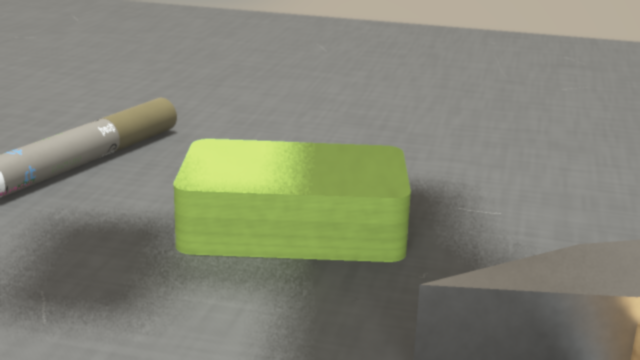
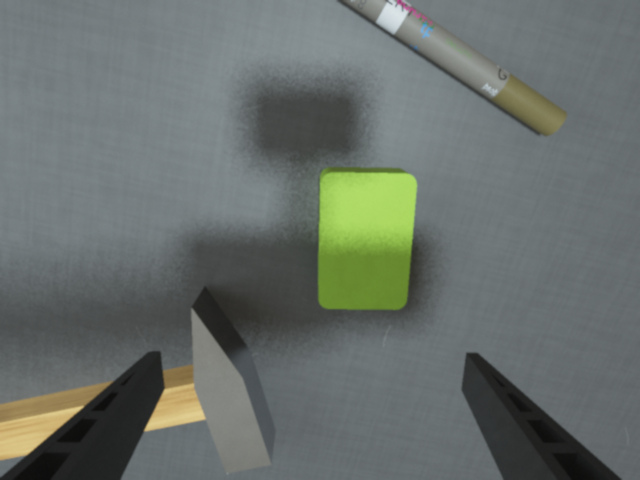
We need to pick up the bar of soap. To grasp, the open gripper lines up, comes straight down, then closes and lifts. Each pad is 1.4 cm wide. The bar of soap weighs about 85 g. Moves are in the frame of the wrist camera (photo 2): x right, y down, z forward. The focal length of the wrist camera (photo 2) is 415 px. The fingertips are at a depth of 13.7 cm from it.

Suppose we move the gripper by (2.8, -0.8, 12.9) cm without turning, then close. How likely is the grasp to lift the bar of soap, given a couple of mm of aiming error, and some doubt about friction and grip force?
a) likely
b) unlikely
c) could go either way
a
